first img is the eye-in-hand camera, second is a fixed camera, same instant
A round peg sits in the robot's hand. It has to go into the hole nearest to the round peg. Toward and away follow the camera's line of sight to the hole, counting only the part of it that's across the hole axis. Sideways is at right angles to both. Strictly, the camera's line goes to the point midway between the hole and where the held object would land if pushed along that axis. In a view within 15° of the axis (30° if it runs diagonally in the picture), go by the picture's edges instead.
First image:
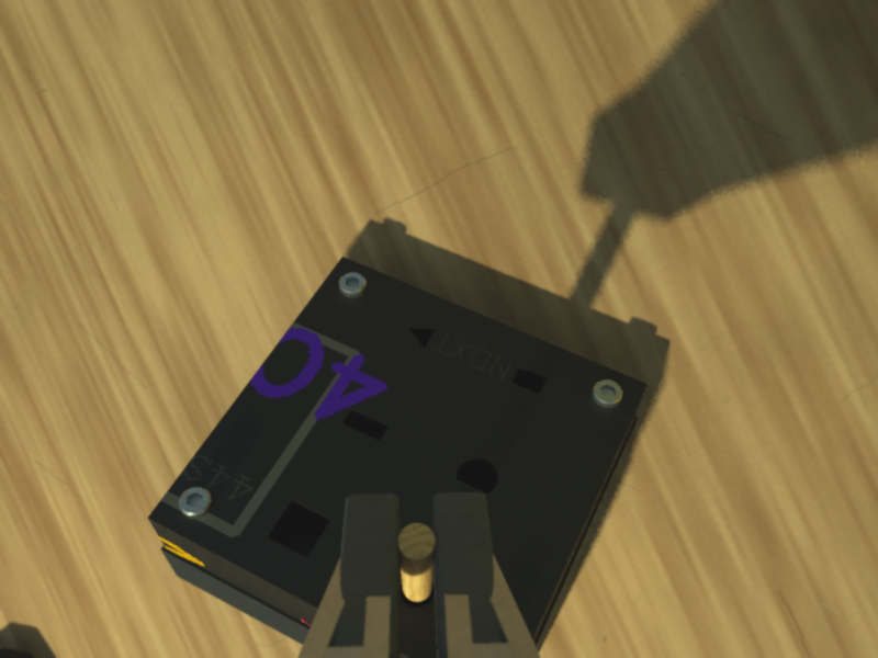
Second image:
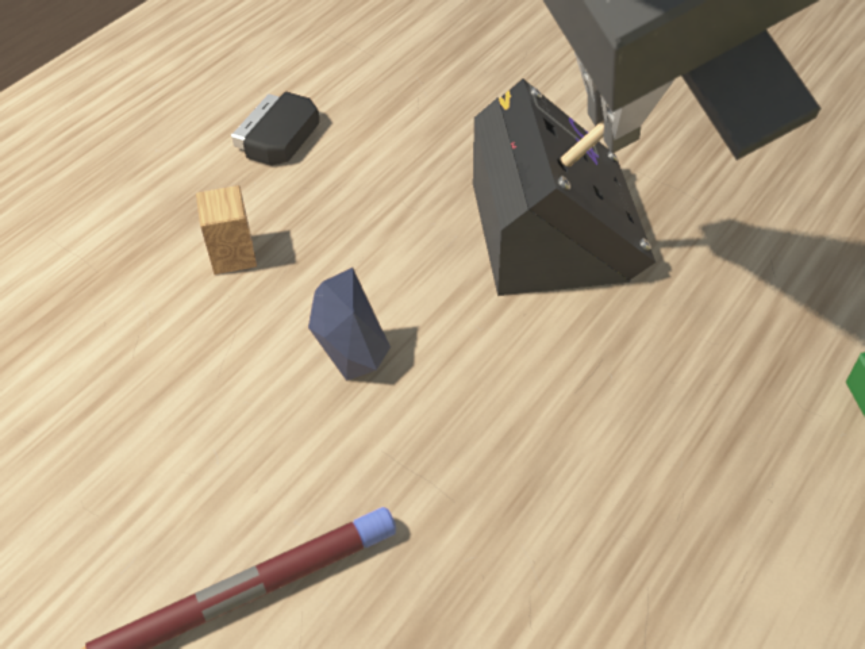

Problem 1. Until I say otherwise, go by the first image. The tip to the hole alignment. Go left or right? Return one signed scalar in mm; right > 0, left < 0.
0
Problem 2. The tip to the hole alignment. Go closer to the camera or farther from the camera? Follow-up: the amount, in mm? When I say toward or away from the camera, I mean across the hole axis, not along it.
Farther, 1 mm
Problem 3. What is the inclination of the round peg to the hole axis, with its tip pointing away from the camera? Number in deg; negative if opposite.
10
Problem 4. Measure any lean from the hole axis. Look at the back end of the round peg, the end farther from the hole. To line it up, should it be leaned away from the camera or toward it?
Away
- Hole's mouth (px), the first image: (417, 587)
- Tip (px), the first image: (417, 586)
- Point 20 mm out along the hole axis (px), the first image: (416, 536)
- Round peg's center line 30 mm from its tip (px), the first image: (416, 543)
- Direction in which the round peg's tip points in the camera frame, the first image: [-0.02, 0.42, 0.91]
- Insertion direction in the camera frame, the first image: [-0.01, 0.57, 0.82]
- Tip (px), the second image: (566, 161)
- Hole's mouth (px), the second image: (562, 165)
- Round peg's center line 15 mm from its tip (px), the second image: (595, 135)
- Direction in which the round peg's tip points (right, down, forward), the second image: [-0.60, 0.50, 0.63]
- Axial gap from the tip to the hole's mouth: 2 mm
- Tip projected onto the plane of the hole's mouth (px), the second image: (561, 165)
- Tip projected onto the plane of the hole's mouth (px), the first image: (417, 591)
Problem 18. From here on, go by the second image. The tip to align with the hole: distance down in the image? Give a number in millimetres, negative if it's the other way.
0
